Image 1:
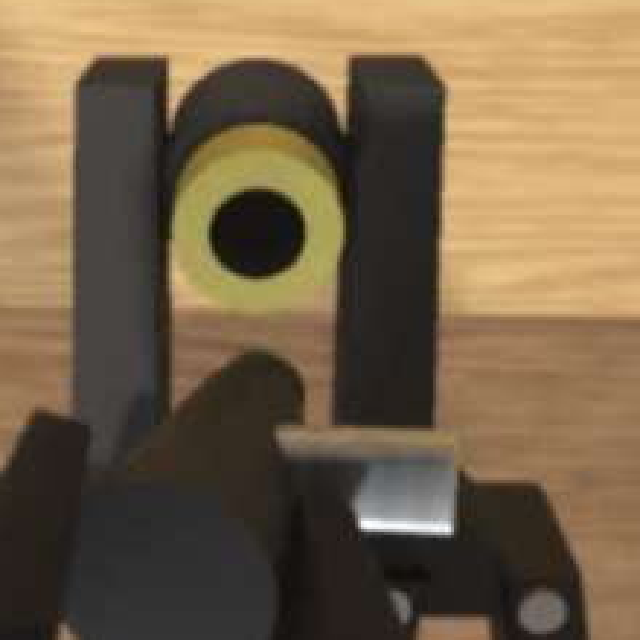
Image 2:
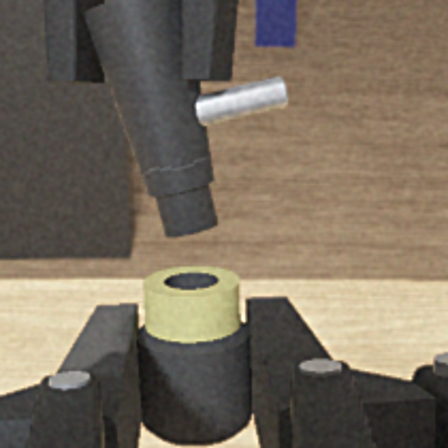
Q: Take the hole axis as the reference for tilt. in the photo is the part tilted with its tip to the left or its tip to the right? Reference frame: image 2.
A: right
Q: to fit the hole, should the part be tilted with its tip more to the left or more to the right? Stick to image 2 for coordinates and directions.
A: left
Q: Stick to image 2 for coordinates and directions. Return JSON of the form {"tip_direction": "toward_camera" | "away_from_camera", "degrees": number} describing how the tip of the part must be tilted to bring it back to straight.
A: {"tip_direction": "away_from_camera", "degrees": 7}
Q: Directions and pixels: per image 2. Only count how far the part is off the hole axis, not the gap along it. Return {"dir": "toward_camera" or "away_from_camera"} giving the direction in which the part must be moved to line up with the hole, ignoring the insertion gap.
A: {"dir": "away_from_camera"}
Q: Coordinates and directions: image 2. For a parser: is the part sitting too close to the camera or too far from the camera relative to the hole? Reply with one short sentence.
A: It is too close to the camera.
